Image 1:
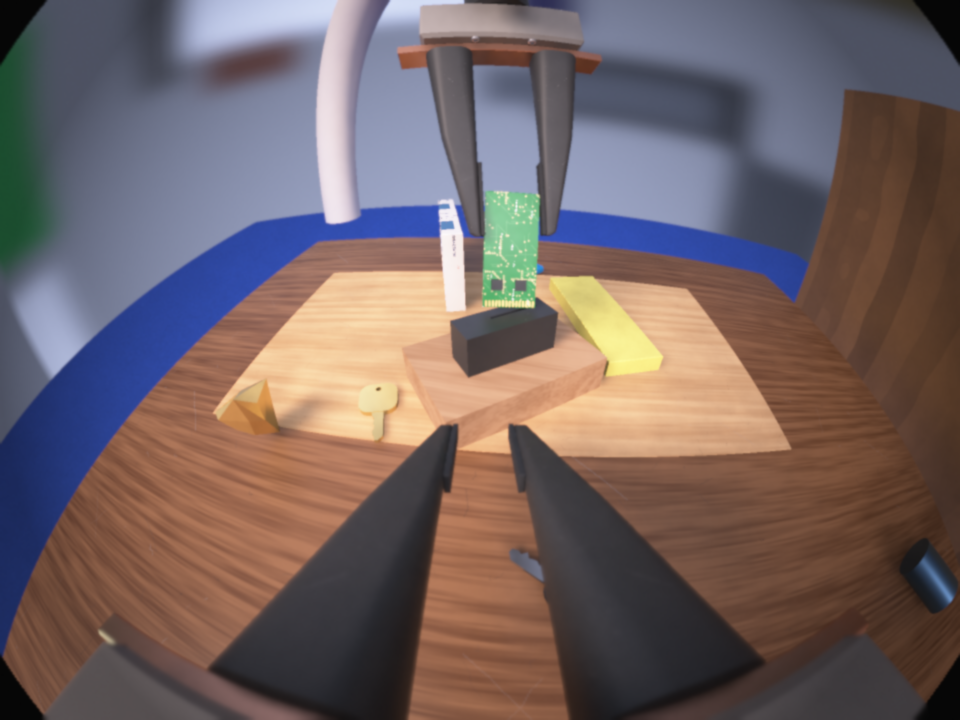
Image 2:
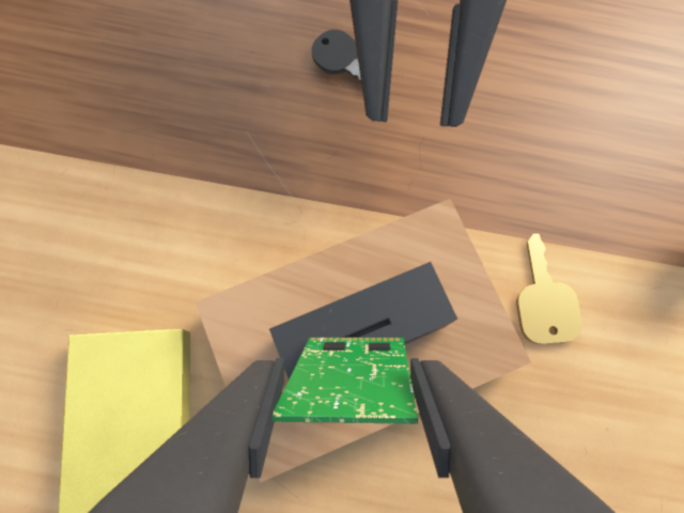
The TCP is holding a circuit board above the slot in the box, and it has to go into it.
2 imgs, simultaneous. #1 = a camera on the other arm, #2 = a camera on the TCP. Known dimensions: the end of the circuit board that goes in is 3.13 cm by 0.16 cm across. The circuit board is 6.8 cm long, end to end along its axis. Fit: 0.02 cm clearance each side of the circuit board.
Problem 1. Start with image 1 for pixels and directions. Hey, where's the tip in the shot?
(508, 307)
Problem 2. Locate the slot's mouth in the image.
(513, 311)
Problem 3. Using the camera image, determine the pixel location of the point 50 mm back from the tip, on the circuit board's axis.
(511, 222)
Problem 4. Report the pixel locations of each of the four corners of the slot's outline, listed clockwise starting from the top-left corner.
(489, 316), (534, 304), (536, 305), (491, 318)
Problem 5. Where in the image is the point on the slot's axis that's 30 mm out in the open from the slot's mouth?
(515, 264)
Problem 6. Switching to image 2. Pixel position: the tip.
(356, 339)
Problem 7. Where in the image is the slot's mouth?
(346, 339)
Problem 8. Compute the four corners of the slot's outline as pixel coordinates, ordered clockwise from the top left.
(302, 354), (388, 318), (390, 323), (304, 360)
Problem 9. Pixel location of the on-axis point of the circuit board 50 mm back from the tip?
(348, 391)
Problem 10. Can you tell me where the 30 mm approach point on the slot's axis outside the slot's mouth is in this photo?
(347, 329)
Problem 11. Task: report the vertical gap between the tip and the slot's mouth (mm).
2.6 mm
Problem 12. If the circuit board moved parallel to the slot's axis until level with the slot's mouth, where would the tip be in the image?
(356, 340)
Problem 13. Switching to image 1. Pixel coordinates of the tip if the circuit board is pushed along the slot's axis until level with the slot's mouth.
(508, 310)
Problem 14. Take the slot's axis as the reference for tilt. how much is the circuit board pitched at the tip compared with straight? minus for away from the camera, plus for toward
+20°
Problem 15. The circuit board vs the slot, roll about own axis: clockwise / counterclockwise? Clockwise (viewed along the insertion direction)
Clockwise
